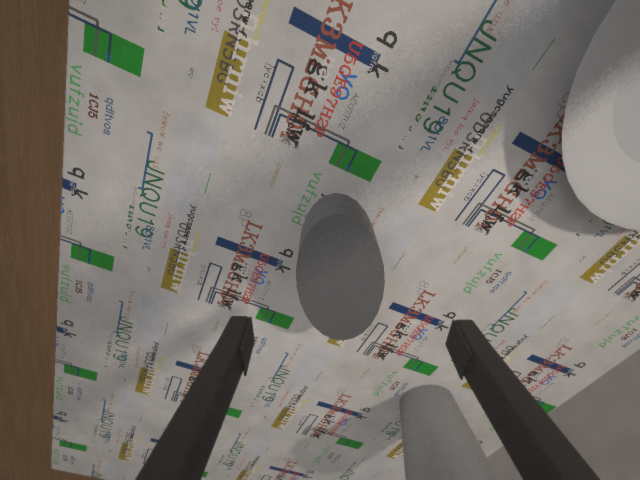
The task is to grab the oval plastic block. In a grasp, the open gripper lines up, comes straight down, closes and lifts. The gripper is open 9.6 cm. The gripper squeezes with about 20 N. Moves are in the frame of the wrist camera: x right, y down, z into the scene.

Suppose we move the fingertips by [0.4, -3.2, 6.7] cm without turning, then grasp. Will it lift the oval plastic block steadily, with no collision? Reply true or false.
false

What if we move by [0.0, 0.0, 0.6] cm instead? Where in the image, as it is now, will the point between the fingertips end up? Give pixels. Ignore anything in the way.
[349, 327]

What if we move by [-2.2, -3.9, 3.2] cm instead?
[308, 248]

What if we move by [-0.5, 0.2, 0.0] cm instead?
[341, 334]

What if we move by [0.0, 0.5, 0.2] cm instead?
[350, 339]
